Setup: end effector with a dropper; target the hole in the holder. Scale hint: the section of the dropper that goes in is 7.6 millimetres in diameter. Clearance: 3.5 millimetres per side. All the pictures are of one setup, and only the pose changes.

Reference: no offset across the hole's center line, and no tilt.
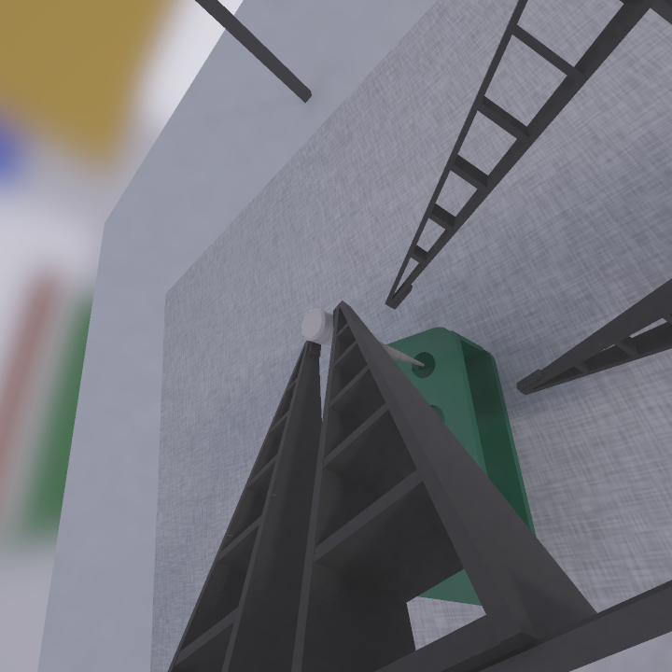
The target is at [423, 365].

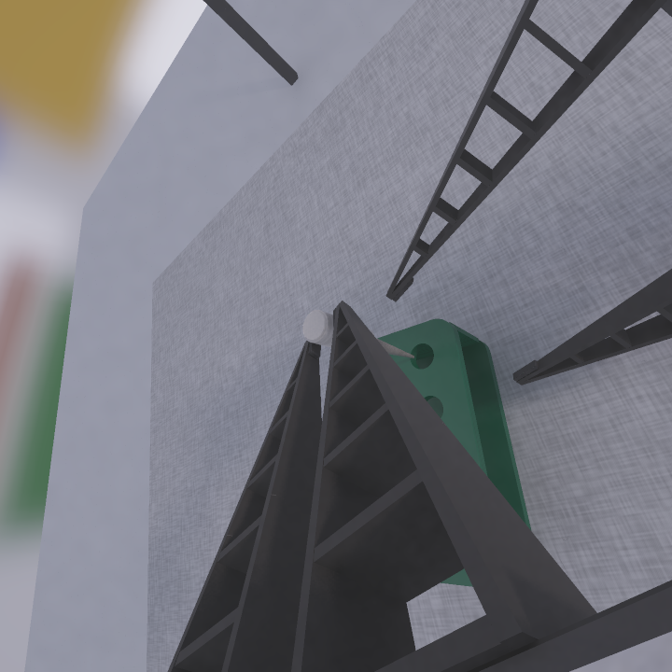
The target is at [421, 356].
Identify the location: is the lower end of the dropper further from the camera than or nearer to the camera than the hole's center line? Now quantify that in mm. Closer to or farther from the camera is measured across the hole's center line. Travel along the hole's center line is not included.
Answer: Further, 4 mm
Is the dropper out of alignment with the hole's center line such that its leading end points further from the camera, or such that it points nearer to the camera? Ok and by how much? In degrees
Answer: Further, 3.3 degrees
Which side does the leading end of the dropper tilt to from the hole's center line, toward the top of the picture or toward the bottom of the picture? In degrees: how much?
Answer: Up, 1.0 degrees
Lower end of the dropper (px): [413, 356]
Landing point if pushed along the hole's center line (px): [414, 357]

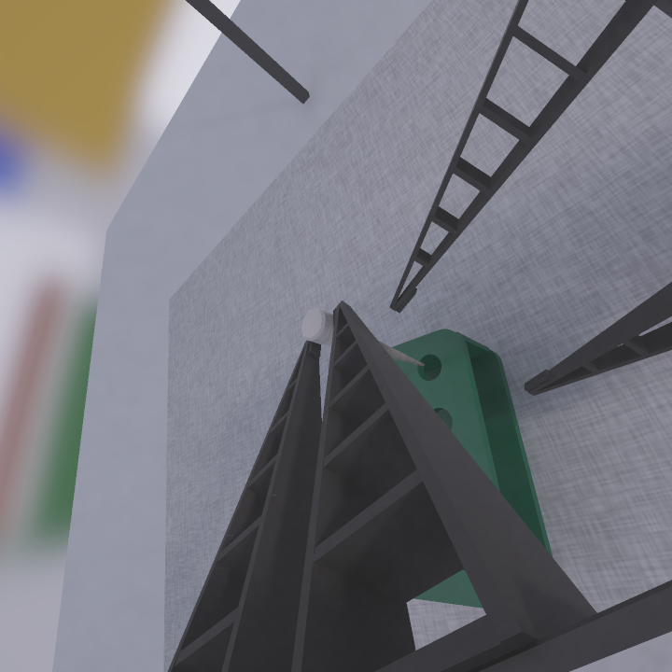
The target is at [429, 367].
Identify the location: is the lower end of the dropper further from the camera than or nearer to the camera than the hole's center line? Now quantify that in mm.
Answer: Further, 3 mm
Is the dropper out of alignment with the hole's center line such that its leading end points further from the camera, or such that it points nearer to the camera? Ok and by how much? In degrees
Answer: Further, 0.5 degrees
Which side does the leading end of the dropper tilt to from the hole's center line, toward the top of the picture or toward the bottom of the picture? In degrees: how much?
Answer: Down, 1.2 degrees
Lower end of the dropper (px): [422, 365]
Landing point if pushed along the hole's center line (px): [424, 365]

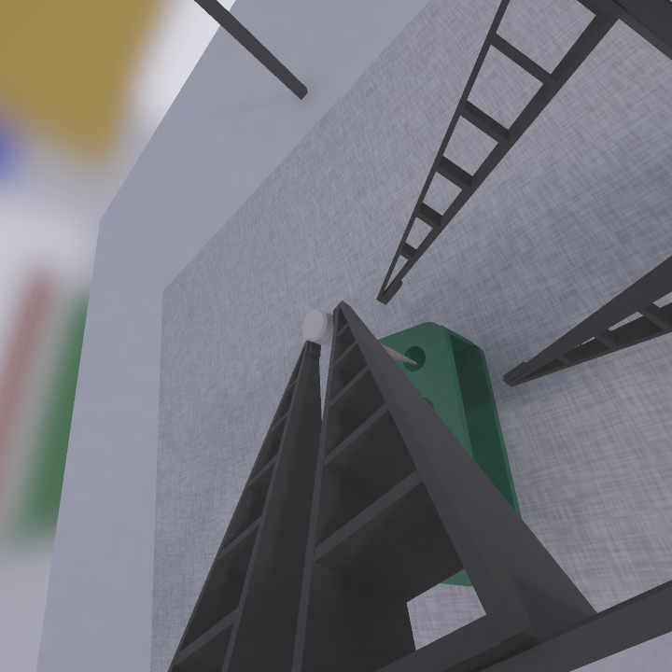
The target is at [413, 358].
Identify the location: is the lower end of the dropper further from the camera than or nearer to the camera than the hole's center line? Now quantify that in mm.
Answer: Nearer, 4 mm
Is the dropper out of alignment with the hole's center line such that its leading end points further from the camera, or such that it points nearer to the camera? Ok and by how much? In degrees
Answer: Further, 2.9 degrees
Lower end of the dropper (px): [416, 363]
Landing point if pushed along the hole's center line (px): [418, 364]

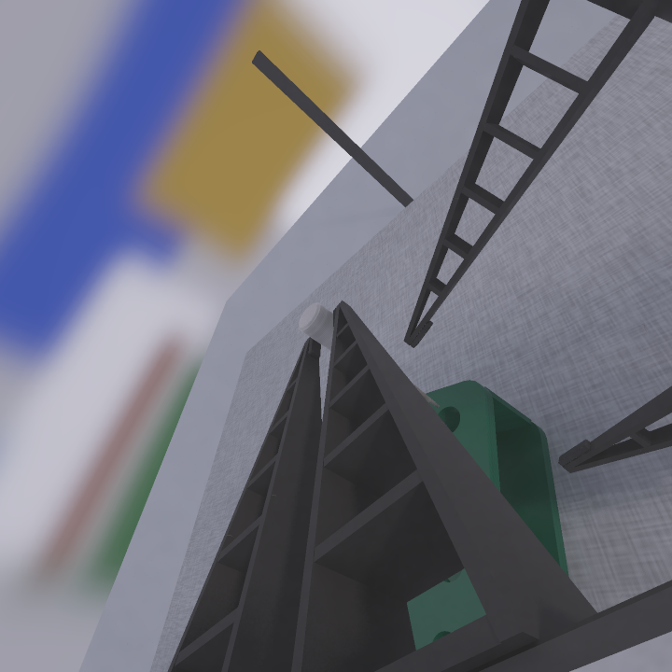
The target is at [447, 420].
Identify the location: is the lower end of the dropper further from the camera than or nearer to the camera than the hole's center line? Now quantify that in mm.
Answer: Further, 8 mm
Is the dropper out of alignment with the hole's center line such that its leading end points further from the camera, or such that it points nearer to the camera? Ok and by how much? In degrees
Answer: Further, 1.1 degrees
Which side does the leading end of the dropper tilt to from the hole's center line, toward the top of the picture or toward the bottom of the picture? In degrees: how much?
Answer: Down, 2.1 degrees
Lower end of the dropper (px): [438, 406]
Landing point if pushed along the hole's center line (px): [441, 408]

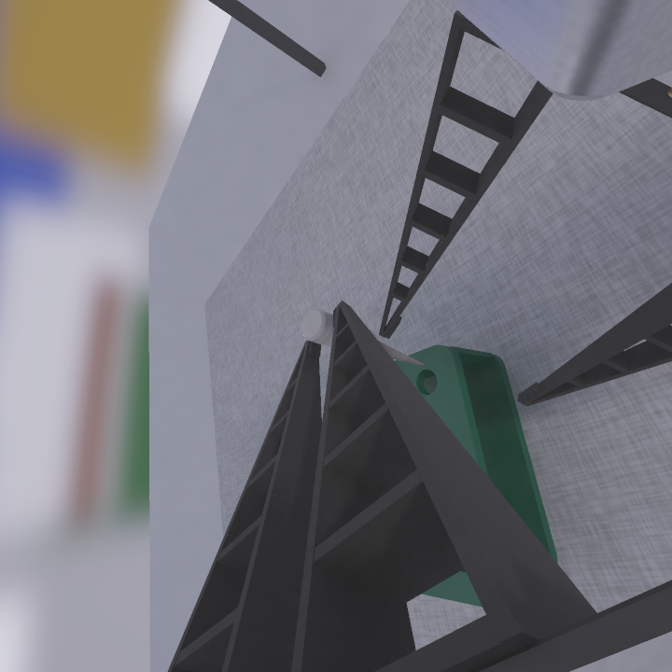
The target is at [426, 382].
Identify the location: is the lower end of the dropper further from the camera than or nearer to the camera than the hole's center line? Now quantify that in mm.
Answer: Nearer, 5 mm
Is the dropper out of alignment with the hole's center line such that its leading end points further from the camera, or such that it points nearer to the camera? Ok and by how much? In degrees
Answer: Further, 7.3 degrees
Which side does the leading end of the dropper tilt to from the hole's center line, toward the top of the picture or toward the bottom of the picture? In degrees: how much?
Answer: Down, 7.3 degrees
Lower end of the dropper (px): [422, 365]
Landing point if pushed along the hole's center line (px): [434, 366]

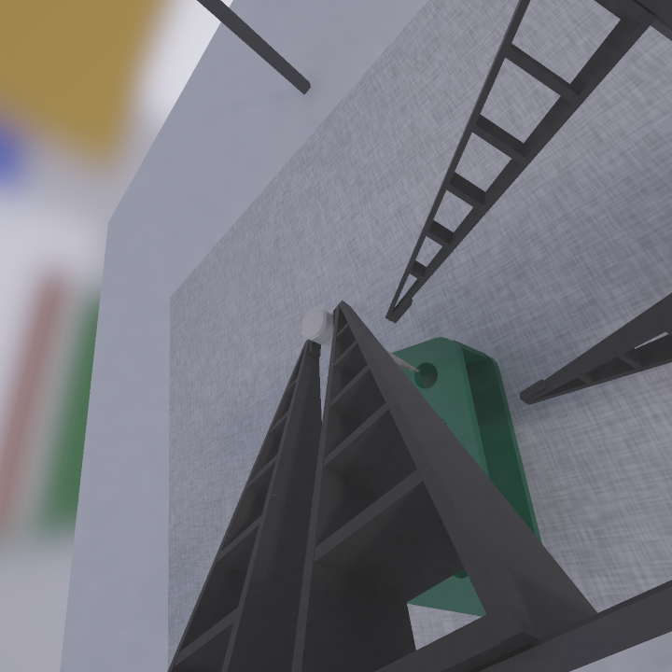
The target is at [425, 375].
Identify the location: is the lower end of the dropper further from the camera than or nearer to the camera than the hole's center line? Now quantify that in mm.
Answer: Further, 4 mm
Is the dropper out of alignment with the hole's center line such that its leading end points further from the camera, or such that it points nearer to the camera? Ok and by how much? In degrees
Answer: Further, 2.3 degrees
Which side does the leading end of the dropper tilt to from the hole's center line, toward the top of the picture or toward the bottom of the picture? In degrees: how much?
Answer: Down, 5.0 degrees
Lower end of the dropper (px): [417, 370]
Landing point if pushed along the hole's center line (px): [419, 371]

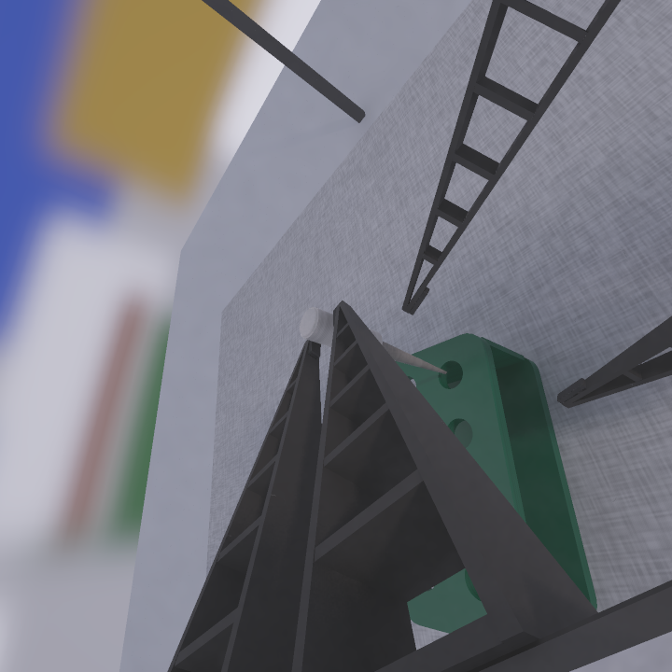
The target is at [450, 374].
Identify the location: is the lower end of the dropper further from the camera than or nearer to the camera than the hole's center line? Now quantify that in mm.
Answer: Further, 3 mm
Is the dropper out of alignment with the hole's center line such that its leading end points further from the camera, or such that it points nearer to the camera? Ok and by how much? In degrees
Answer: Nearer, 2.3 degrees
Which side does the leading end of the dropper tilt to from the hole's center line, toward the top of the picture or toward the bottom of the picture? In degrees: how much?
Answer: Down, 1.5 degrees
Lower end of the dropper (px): [445, 372]
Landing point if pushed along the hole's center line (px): [445, 372]
